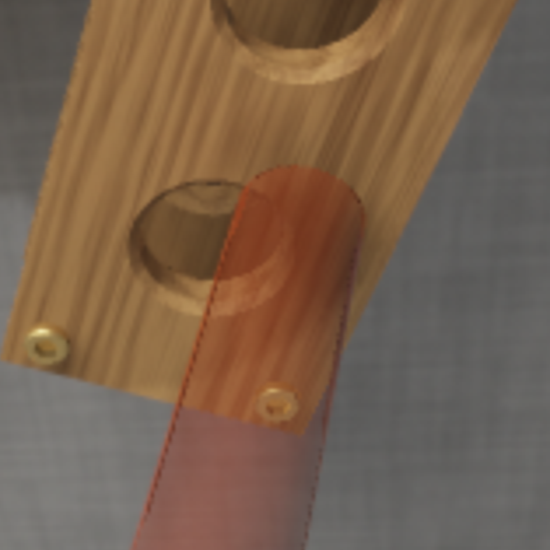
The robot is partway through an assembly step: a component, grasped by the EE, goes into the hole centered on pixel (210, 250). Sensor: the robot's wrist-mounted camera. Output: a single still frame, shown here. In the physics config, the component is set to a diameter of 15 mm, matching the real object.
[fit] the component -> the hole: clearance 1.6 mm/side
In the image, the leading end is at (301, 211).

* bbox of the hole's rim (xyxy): [138, 189, 284, 308]
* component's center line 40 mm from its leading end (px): (237, 474)
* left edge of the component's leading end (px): (245, 206)
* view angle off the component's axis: 40°
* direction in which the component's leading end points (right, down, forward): [0.28, -0.65, 0.70]
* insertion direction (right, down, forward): [0.10, -0.59, 0.80]
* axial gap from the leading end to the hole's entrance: 4 mm
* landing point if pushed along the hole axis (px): (300, 194)
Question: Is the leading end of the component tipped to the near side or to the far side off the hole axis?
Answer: near side
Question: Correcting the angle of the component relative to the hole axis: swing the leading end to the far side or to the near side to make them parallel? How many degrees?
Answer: far side, 5°
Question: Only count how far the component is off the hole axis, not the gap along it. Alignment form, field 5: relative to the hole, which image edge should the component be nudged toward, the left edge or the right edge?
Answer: Left edge
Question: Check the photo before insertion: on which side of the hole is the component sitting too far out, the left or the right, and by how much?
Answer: The right, 11 mm
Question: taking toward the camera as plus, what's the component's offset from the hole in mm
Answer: +8 mm
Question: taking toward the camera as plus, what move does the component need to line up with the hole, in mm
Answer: -8 mm
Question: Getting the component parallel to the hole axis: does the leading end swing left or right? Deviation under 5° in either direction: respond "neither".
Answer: left
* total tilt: 12°
